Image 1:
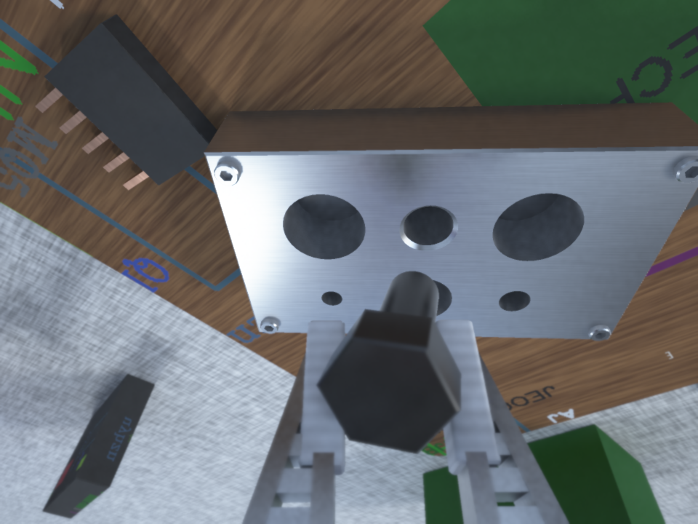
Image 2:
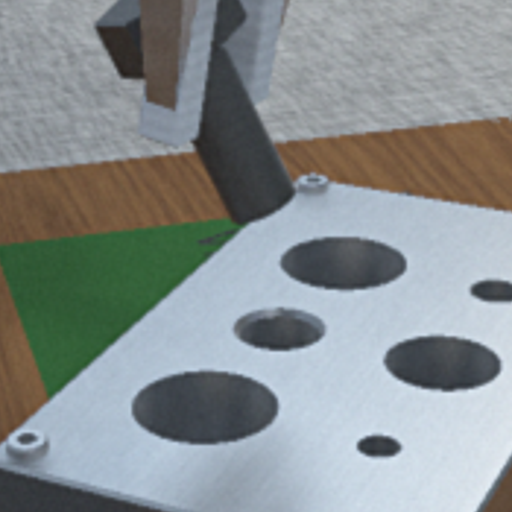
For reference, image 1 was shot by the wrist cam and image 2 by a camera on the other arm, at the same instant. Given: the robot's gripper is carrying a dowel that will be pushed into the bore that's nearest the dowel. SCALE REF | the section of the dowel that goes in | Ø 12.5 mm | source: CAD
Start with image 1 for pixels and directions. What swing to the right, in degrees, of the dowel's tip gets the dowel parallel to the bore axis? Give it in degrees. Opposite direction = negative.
-7

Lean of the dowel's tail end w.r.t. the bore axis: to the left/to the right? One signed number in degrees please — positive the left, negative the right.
+7

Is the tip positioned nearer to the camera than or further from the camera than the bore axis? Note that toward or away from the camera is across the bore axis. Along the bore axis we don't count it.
Nearer

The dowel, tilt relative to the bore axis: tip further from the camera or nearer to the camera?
Further

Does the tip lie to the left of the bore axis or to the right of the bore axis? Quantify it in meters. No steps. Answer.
Left, 0.005 m

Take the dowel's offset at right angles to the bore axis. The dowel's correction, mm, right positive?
5 mm
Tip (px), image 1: [413, 294]
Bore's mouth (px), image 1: [428, 229]
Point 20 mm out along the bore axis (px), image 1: [433, 277]
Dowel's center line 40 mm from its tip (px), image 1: [386, 393]
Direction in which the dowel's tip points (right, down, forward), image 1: [0.24, -0.33, 0.91]
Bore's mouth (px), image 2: [279, 328]
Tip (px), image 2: [263, 204]
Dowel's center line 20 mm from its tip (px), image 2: [213, 105]
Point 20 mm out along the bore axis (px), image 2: [280, 227]
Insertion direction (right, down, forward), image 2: [0.02, 0.91, 0.42]
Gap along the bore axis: 0.027 m
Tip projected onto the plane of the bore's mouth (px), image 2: [263, 341]
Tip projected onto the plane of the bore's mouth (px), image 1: [409, 227]

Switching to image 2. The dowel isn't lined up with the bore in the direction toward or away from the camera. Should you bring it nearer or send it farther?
Farther

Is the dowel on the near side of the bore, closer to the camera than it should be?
Yes
